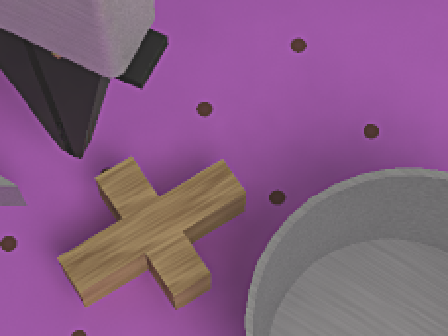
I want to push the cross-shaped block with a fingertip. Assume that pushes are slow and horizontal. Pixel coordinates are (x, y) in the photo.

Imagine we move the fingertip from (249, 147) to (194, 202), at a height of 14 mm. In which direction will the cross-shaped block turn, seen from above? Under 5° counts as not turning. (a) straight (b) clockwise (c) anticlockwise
a
